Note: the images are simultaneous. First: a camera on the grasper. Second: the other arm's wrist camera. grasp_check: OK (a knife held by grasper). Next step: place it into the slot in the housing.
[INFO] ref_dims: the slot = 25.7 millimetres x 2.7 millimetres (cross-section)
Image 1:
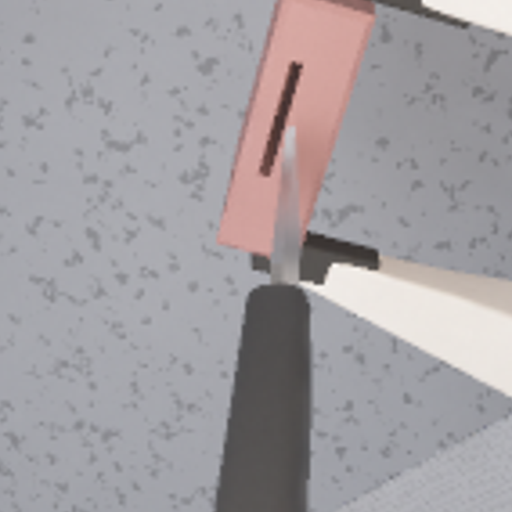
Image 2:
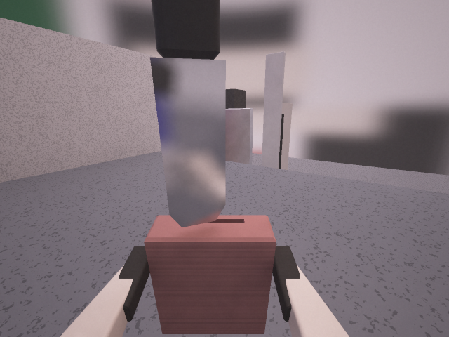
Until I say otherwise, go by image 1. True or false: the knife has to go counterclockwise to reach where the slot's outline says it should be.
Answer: False.
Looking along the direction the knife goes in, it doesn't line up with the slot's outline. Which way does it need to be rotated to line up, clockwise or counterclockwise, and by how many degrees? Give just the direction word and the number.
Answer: clockwise 19
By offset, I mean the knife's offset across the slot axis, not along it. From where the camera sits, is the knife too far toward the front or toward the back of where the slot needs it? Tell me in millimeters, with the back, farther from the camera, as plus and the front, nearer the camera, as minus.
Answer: +9.5 mm
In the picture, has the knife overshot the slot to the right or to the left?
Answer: It has overshot to the right.
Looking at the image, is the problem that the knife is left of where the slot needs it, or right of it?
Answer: It's right of it.
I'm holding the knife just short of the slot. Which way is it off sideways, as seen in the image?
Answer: Right.
